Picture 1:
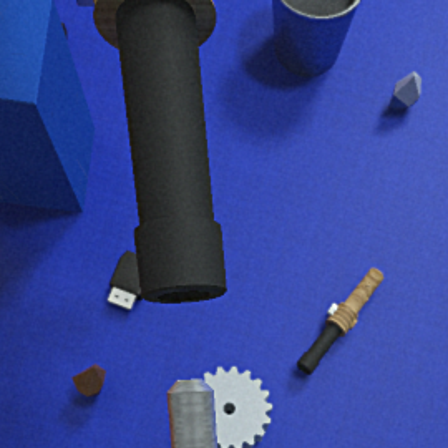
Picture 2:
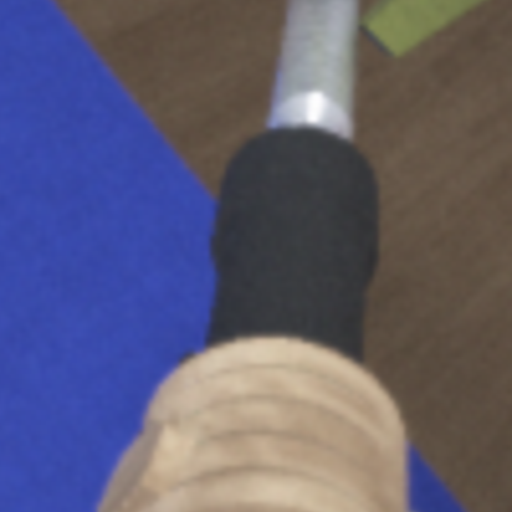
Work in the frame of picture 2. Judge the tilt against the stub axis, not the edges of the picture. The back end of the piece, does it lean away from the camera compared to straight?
Yes
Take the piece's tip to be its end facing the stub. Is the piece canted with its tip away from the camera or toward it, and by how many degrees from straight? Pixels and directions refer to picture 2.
Tip toward the camera, 3°
